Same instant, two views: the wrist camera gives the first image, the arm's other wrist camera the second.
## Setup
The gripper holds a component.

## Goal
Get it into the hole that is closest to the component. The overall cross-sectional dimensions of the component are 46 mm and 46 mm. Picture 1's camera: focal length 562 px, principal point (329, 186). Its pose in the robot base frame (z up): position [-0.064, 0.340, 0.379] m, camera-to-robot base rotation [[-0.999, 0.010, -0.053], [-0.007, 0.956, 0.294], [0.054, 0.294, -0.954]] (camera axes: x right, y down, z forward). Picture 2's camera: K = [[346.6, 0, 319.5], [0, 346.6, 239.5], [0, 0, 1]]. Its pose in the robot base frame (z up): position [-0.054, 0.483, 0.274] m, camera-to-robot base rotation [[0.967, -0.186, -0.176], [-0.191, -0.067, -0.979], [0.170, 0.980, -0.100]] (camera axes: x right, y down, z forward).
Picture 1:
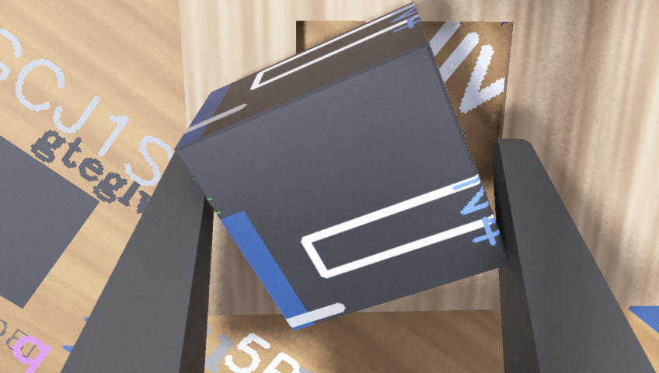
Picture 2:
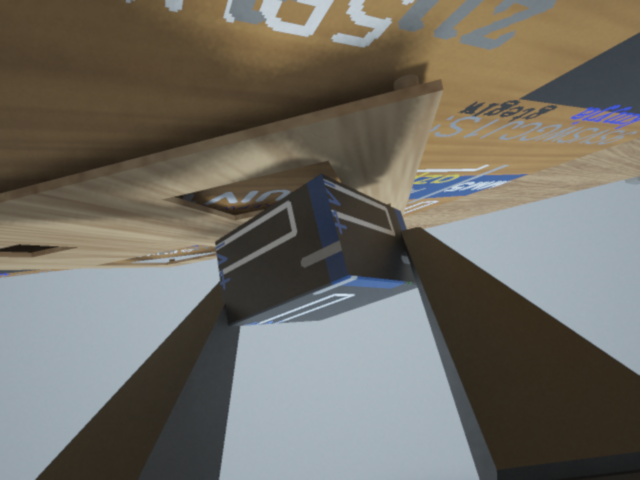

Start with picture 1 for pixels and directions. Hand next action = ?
Tilt the component's rear end 6° right and 13° toward the top of the picture, pivoting on its leading end. Twist it 25° clockwise, as seen from its rear end. Move the component 13.0 mm right. Then guide it straight in.

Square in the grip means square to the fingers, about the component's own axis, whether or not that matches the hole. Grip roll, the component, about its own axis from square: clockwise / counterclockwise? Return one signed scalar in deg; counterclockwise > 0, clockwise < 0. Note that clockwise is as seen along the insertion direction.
25
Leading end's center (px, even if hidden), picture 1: (352, 141)
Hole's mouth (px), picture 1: (401, 129)
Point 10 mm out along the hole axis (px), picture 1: (408, 137)
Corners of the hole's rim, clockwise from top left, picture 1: (295, 20), (513, 21), (493, 225), (298, 227)
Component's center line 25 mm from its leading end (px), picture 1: (350, 200)
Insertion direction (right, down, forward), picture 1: [-0.05, -0.29, 0.95]
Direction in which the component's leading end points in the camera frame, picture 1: [0.05, -0.51, 0.86]
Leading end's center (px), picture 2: (311, 224)
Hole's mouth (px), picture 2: (270, 197)
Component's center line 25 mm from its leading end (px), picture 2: (328, 295)
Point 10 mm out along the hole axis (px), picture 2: (275, 225)
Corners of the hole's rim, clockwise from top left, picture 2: (161, 199), (328, 160), (349, 196), (235, 220)
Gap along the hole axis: 12.2 mm
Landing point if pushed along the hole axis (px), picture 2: (305, 189)
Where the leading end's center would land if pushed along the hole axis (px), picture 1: (347, 130)
